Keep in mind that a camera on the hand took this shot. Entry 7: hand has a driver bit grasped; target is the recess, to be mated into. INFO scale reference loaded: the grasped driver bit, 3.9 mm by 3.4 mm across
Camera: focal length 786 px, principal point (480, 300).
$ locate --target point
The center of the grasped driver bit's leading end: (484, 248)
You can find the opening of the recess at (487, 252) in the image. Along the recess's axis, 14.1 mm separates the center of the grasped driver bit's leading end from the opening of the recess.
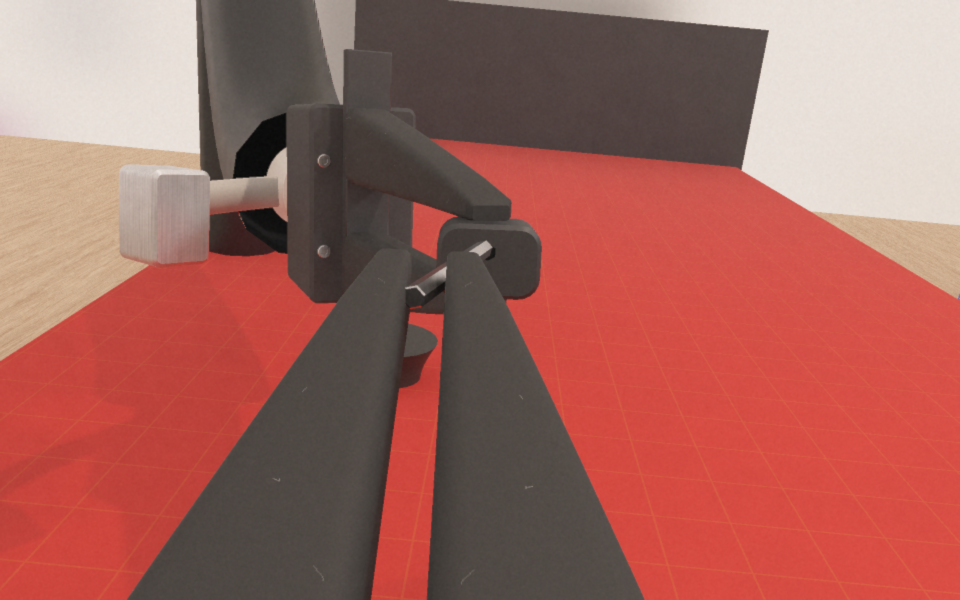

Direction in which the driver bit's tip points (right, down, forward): [0.19, -0.19, 0.96]
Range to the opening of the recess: 18.7 cm
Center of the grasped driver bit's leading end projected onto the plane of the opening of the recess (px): (482, 239)

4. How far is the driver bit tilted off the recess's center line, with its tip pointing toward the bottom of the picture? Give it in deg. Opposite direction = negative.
0.8

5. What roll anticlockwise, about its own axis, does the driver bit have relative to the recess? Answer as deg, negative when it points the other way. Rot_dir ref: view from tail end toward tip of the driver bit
-15.1

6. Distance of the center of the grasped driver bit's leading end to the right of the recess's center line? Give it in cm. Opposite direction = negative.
-0.13

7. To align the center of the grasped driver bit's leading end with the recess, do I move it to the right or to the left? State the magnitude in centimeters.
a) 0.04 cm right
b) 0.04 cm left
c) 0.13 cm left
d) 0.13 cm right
d

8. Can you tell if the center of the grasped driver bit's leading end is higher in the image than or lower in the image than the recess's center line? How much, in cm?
0.30 cm higher

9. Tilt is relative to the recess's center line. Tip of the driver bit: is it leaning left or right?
Right.

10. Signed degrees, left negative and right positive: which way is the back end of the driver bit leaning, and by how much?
-12.6°
